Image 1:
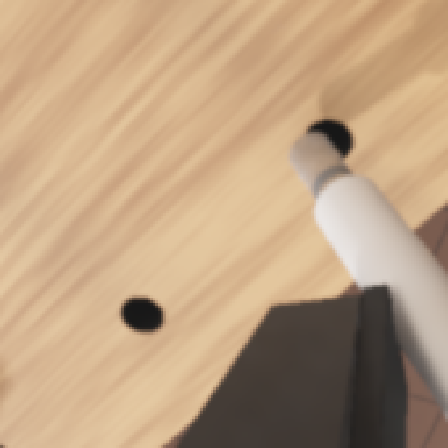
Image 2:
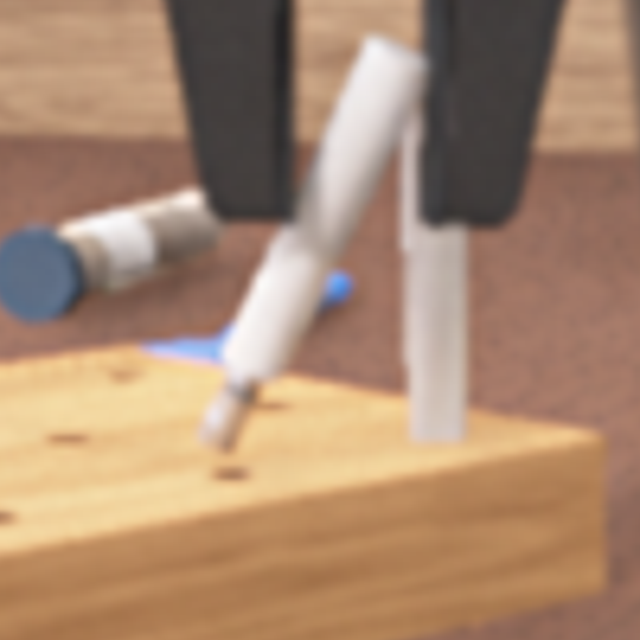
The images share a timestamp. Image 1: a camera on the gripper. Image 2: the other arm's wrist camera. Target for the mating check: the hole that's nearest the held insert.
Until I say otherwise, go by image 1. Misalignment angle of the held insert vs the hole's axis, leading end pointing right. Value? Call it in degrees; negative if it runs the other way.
-28

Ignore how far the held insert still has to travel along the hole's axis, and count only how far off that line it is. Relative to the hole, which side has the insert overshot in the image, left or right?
Left
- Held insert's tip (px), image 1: (308, 150)
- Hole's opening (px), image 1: (329, 141)
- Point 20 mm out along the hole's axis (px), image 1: (304, 269)
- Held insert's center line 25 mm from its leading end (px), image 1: (436, 327)
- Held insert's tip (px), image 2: (215, 444)
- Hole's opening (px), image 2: (231, 474)
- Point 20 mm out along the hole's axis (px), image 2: (222, 261)
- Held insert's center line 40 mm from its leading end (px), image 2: (400, 59)
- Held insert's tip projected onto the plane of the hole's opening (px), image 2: (216, 473)
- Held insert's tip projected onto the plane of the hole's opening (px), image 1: (312, 134)

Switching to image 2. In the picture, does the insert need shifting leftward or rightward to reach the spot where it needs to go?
It needs shifting rightward.

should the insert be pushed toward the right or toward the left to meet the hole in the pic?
toward the right

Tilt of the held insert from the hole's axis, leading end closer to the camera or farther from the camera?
Farther

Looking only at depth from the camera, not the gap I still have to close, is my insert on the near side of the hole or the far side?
It's on the far side.

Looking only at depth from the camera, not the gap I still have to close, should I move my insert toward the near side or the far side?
Toward the near side.
